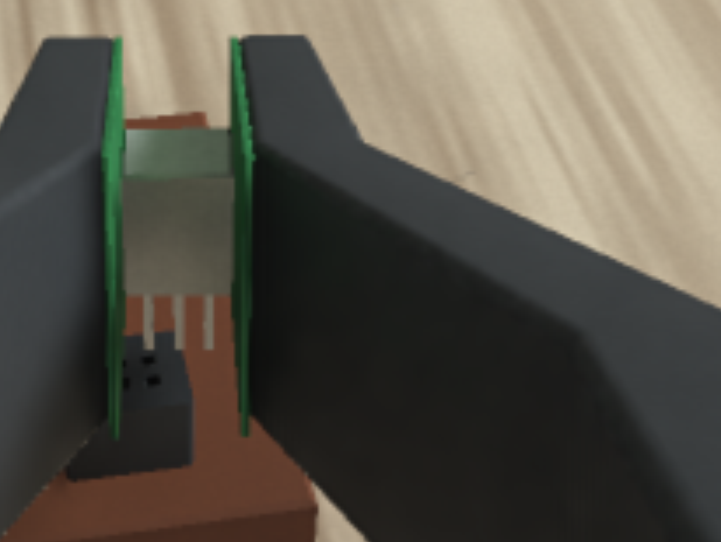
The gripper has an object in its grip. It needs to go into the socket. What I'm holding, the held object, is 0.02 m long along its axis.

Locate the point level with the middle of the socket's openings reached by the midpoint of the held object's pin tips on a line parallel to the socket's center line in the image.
(179, 371)

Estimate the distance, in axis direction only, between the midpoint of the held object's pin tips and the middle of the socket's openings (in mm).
4.5 mm

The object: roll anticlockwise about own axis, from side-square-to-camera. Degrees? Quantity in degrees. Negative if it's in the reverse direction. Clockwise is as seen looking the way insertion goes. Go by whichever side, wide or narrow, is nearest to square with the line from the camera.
0

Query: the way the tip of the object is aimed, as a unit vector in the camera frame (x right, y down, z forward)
[0.00, 0.73, 0.68]

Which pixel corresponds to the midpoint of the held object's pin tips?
(178, 335)

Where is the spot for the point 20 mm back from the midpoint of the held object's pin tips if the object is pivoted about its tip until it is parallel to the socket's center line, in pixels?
(177, 154)

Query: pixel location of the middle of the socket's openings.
(121, 373)

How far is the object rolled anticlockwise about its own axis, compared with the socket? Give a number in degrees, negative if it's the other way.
-9

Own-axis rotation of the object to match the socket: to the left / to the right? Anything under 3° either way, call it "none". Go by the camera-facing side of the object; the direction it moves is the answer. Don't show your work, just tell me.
right

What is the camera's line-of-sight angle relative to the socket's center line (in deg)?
43°

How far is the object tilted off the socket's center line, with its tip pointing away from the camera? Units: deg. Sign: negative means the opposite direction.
0

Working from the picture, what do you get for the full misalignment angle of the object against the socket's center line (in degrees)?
0°
